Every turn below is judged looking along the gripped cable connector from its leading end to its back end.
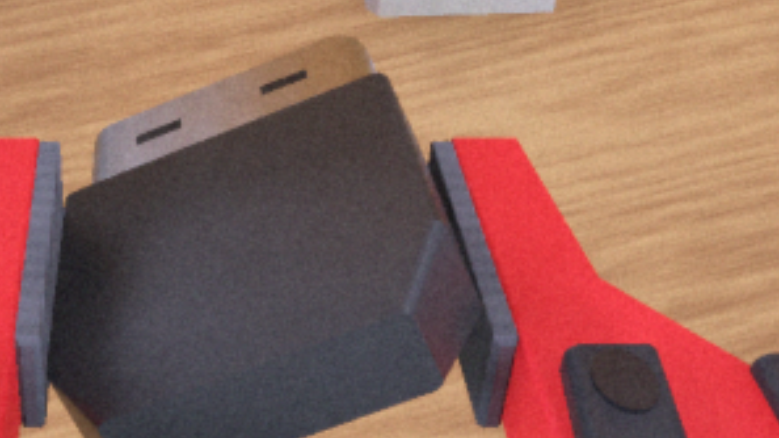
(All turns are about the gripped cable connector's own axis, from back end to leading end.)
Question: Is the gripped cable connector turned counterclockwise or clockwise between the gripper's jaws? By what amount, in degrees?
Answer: clockwise, 24.7 degrees
